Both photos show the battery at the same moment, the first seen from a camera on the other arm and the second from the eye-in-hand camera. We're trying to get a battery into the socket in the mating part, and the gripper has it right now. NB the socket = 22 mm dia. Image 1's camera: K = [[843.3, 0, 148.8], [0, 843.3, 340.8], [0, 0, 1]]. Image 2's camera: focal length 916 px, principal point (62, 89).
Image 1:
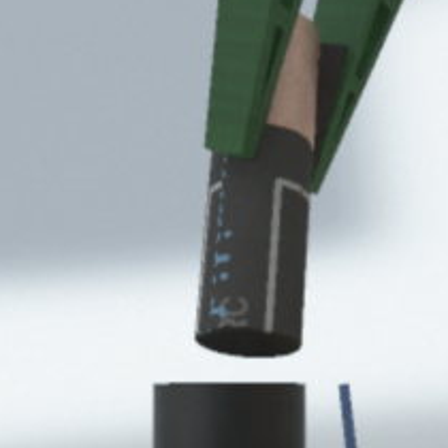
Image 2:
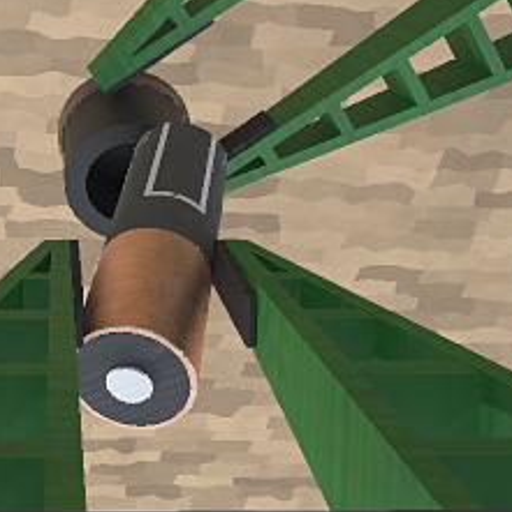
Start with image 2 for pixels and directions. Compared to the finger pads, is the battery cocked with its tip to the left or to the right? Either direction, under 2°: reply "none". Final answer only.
Right

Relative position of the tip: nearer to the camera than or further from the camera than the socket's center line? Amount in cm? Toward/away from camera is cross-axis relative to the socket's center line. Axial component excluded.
Nearer, 0.71 cm

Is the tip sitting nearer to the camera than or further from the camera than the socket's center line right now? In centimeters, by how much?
Nearer, 0.71 cm

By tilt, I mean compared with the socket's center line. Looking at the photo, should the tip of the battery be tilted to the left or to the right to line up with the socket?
To the left.

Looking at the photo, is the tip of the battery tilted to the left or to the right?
To the right.
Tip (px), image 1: (247, 345)
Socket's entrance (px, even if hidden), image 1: (228, 383)
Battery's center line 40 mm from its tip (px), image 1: (261, 160)
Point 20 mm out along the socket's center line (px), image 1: (227, 288)
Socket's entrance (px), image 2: (132, 183)
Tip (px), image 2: (180, 162)
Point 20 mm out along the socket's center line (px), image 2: (139, 230)
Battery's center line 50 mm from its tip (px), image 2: (148, 301)
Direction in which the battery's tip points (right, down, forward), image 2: [0.23, -0.42, 0.88]
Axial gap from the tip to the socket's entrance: 0.72 cm
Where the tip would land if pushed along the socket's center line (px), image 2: (176, 148)
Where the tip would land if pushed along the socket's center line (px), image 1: (247, 381)

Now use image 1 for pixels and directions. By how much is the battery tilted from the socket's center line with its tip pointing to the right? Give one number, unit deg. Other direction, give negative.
-4.6

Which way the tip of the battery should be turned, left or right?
It should be turned to the right.
